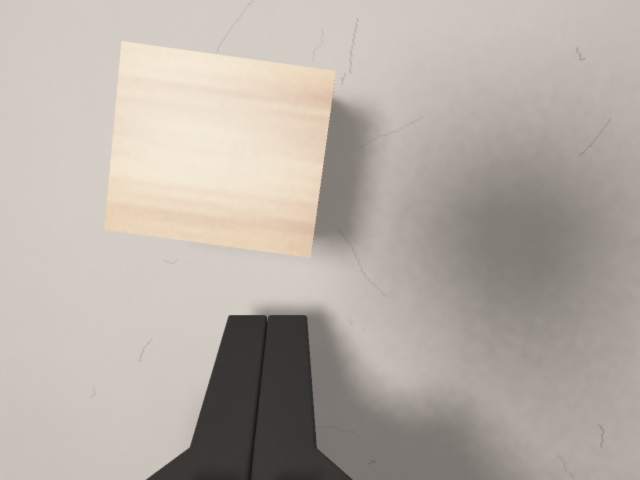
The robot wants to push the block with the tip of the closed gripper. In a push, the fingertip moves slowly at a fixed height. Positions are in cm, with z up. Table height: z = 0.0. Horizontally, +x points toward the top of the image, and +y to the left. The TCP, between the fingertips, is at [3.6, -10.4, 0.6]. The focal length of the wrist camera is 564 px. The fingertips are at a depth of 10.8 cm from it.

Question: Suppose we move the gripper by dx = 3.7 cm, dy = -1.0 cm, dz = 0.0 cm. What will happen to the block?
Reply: It slides, and turns counterclockwise by about 50° (seen from above).
